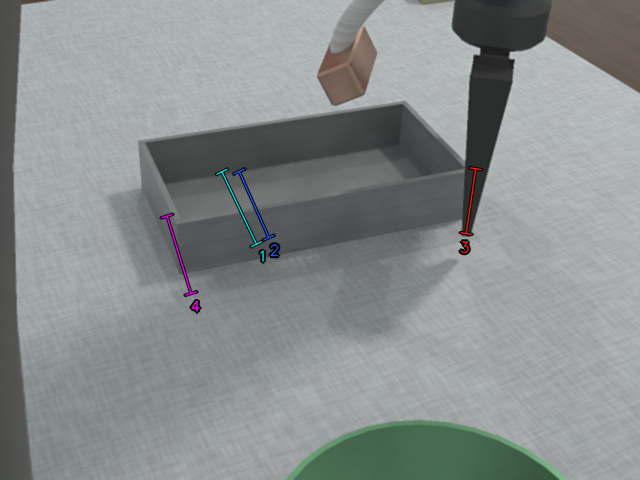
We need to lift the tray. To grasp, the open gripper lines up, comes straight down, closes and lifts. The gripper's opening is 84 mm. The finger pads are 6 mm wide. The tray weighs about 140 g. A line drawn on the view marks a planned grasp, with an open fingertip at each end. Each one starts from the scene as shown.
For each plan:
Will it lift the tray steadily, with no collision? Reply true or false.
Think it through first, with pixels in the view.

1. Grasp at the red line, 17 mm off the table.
Open fingertips: [466, 233] and [475, 168]
Way in: clear.
The fingers overlap it by 22 mm from their tips.
They only catch its edge, so the first finger pushes it aside.
Answer: false

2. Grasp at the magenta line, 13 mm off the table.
Open fingertips: [167, 216] and [190, 293]
Way in: a finger hits the tray at [162, 180].
Answer: false
